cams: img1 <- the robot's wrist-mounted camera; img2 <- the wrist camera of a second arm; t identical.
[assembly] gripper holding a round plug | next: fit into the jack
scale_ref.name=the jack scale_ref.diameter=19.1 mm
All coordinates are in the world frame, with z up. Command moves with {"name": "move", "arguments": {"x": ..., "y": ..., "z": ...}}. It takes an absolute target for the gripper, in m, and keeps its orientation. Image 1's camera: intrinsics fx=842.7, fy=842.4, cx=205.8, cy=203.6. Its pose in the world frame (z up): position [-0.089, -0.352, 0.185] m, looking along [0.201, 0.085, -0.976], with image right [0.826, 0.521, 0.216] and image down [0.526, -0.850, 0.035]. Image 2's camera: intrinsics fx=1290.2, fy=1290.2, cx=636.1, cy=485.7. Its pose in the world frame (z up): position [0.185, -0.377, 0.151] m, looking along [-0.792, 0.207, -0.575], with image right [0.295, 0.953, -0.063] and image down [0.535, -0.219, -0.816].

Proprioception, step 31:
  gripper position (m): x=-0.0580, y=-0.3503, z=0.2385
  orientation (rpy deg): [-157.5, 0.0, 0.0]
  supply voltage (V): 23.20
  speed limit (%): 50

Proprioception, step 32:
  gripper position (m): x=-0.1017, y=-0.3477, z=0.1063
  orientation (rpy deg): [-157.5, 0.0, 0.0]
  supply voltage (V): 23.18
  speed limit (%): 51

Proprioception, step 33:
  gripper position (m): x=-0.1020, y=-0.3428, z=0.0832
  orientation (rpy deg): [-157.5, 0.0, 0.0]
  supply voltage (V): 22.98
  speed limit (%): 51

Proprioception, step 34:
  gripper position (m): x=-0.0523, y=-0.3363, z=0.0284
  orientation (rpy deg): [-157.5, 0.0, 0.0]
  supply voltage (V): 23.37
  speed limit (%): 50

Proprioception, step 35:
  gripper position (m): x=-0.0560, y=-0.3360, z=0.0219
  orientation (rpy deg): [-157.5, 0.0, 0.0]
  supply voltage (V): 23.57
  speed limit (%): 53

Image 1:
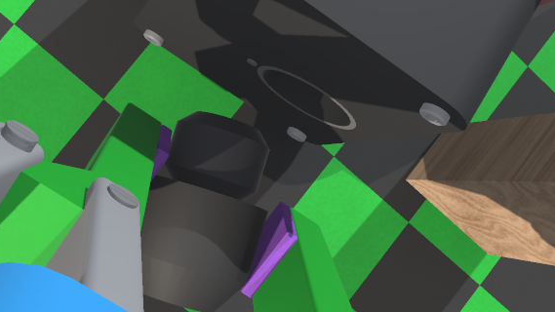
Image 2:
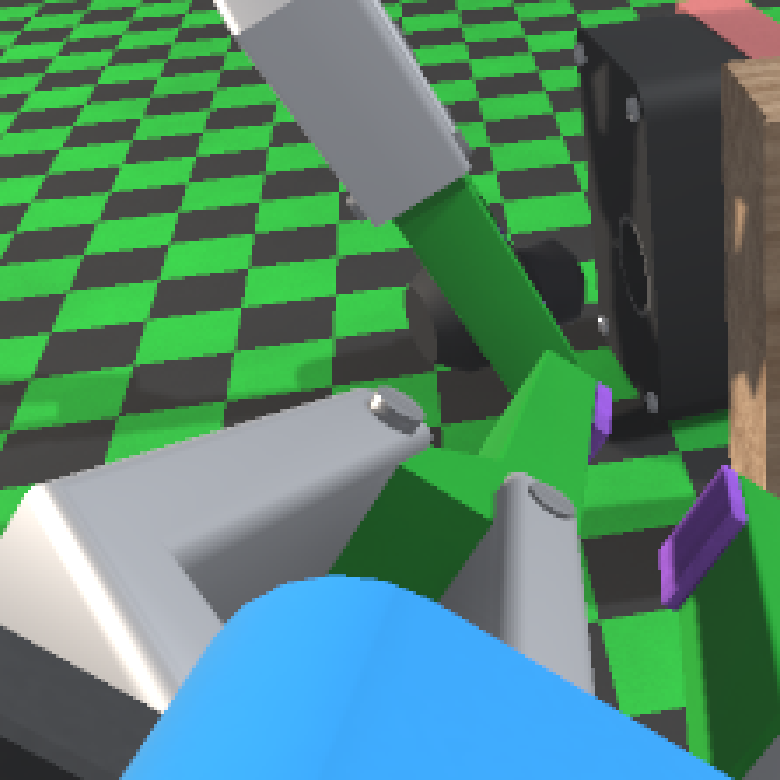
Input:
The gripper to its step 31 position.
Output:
{"name": "move", "arguments": {"x": -0.0580, "y": -0.3503, "z": 0.2385}}
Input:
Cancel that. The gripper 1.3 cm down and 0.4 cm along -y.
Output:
{"name": "move", "arguments": {"x": -0.0560, "y": -0.3400, "z": 0.0089}}
